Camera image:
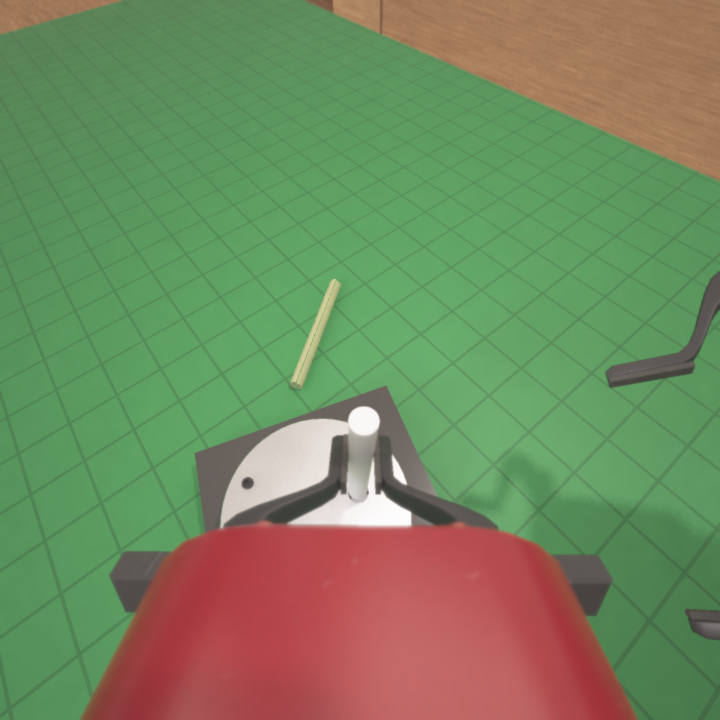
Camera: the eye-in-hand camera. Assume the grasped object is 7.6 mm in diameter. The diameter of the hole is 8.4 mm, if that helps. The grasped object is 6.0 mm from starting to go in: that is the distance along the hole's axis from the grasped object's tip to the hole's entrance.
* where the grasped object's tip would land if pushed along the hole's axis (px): (358,492)
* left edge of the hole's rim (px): (347,492)
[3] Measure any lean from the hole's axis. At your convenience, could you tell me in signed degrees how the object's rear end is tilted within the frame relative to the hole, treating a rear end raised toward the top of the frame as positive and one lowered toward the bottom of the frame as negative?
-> +2°
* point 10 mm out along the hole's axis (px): (357,486)
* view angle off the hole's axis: 12 degrees
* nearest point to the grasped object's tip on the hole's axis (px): (357,488)
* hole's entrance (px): (358,492)
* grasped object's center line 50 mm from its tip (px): (362,441)
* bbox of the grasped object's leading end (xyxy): [347, 479, 367, 499]
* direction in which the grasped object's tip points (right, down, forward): [-0.03, 0.55, 0.83]
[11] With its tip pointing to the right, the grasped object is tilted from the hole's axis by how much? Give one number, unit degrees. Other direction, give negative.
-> -4
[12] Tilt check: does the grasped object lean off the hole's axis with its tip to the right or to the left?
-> left
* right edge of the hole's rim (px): (368,492)
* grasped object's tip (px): (357,489)
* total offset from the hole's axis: 0.0000 m
